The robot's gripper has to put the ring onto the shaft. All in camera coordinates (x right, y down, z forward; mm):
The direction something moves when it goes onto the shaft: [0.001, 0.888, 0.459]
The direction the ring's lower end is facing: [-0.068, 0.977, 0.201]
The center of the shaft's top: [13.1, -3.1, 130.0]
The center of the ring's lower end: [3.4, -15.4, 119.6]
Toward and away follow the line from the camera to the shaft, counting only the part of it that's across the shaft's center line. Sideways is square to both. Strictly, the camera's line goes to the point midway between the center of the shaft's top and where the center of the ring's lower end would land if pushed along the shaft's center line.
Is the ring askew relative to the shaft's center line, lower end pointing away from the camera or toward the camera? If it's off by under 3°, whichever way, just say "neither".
Toward
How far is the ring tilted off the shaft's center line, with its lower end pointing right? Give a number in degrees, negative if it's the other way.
-3
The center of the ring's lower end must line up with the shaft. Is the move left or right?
Right
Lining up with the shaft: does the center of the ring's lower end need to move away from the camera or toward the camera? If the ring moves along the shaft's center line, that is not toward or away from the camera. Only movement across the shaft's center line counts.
Away
